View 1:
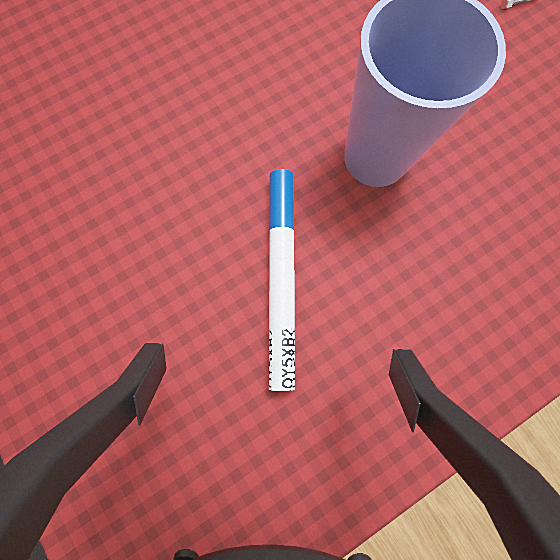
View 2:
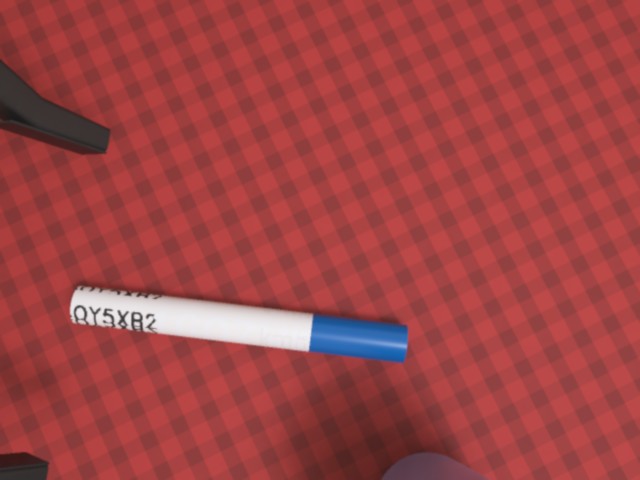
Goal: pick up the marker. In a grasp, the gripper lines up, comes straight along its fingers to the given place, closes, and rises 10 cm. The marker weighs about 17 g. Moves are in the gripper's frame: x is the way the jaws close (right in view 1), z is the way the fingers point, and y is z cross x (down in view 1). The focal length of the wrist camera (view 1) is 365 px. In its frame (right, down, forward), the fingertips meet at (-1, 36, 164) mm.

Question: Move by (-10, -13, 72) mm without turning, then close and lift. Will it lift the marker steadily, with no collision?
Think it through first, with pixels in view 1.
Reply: Open fingertips: (181, 269) and (346, 273)
Their height above the table: 18 mm
Way in: clear.
The fingers overlap it by 2 mm from their tips.
They meet a corner or a slope.
That's too steep for friction to hold.
Answer: No.
